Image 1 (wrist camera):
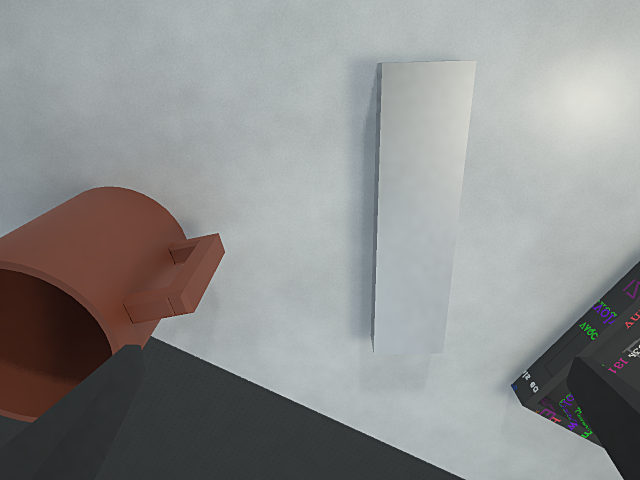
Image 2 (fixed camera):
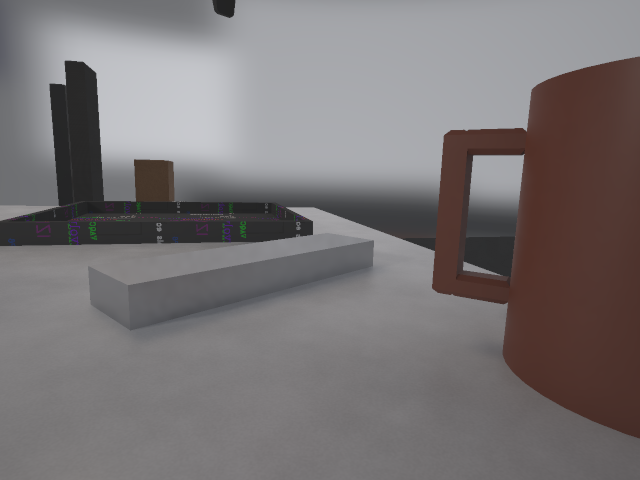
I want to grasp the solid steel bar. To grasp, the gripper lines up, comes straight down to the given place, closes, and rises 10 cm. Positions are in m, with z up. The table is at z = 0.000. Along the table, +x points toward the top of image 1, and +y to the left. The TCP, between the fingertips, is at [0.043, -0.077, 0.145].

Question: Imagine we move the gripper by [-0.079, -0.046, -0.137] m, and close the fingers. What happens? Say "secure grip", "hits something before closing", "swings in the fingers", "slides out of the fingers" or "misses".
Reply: swings in the fingers

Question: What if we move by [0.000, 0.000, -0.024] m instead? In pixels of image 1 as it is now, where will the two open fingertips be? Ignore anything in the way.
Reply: [174, 305] and [527, 315]

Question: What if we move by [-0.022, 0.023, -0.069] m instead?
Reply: [164, 290] and [417, 297]

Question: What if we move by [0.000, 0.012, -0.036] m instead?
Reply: [150, 284] and [473, 293]

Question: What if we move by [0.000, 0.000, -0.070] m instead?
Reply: [213, 242] and [477, 249]
